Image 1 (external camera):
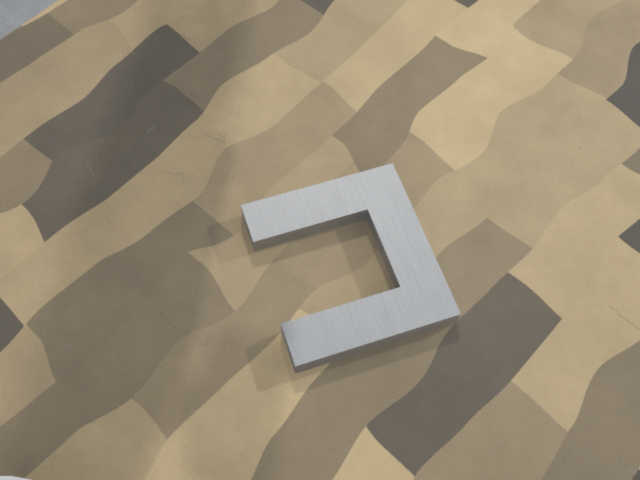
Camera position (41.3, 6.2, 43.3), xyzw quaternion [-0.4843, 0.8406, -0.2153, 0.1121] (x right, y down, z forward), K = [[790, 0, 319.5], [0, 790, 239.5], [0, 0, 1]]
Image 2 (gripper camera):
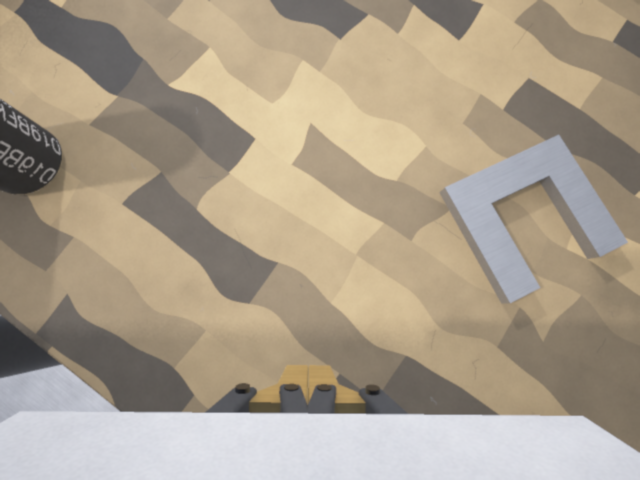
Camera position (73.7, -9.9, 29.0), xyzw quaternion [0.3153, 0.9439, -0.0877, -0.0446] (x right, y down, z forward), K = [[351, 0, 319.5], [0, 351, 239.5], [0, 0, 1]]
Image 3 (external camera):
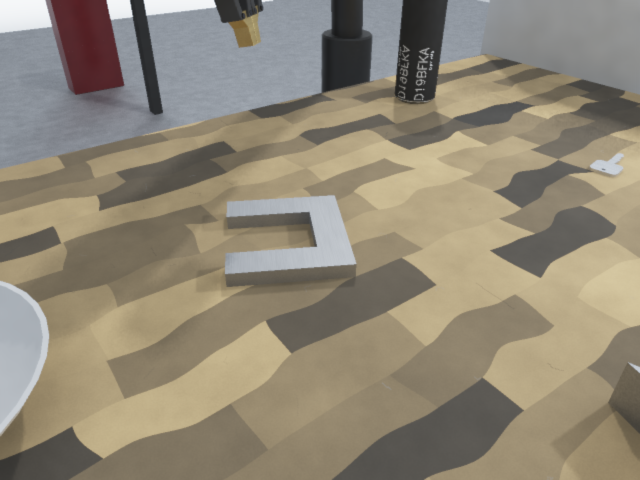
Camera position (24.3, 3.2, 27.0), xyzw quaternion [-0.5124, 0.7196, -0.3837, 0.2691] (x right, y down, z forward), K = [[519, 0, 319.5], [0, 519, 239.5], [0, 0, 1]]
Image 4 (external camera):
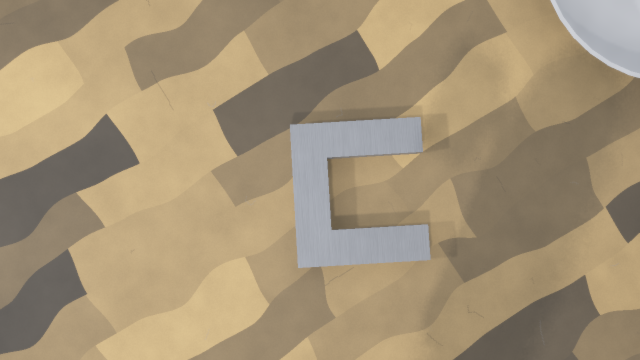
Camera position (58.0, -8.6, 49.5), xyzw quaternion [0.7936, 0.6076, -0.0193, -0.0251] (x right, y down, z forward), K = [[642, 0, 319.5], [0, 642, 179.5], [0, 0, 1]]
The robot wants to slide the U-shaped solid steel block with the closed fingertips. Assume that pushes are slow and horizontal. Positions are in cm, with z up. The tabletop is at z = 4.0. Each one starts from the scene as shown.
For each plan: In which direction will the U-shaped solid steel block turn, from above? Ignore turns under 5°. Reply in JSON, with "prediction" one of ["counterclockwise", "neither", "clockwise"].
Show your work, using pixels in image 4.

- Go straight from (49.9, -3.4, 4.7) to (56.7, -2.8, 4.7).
Center of mass: (348, 192)
Path: (362, 90) to (396, 181)
Looking along the push, its line passes 3.4 cm left of the center of mass.
Pushing on the left turns it clockwise.
Answer: {"prediction": "clockwise"}

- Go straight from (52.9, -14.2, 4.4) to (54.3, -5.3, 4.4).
Center of mass: (348, 192)
Path: (225, 172) to (351, 157)
Looking along the push, its line passes 2.4 cm left of the center of mass.
Pushing on the left turns it clockwise.
Answer: {"prediction": "clockwise"}
